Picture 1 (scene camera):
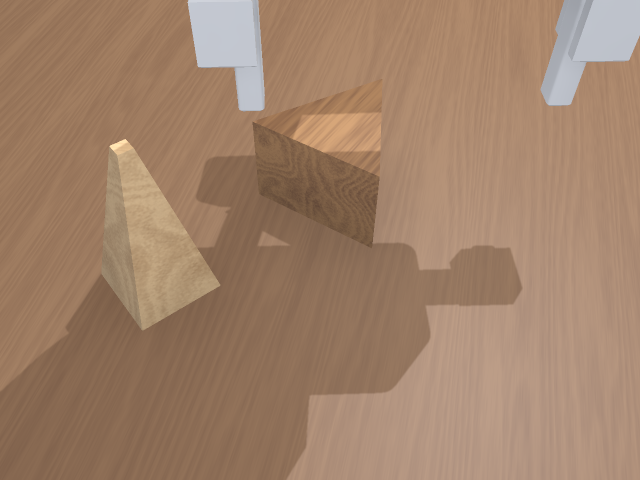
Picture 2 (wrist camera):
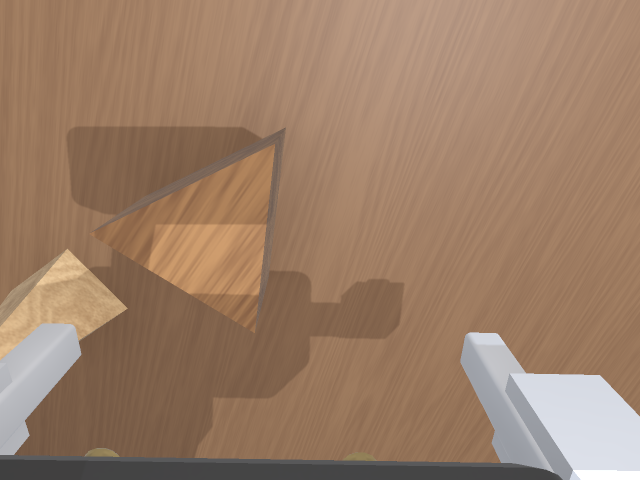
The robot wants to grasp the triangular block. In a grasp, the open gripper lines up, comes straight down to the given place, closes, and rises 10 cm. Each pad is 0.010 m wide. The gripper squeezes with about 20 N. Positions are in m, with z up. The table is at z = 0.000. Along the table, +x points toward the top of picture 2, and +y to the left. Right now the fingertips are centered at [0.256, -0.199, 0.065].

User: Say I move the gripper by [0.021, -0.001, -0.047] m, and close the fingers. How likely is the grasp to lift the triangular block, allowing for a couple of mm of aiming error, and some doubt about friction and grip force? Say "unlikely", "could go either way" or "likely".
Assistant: unlikely
